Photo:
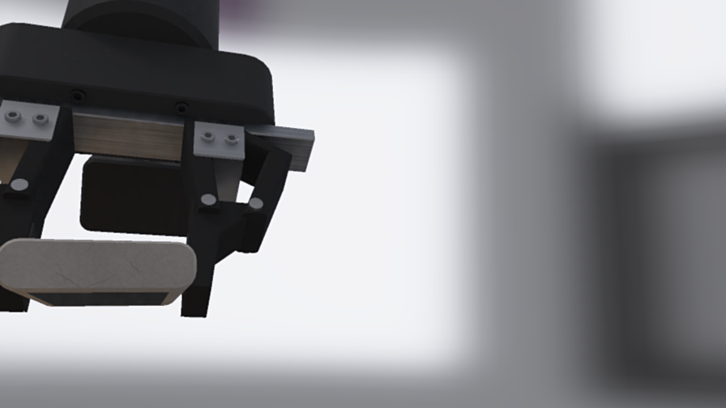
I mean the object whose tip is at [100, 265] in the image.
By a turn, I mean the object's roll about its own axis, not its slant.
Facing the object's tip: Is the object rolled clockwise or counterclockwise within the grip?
Counterclockwise
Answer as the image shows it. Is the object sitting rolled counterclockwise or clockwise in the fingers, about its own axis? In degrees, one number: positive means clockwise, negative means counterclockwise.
-3
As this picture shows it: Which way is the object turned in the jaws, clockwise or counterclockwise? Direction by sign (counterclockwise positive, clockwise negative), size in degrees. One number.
3
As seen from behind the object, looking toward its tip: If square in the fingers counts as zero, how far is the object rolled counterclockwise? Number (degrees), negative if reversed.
-3
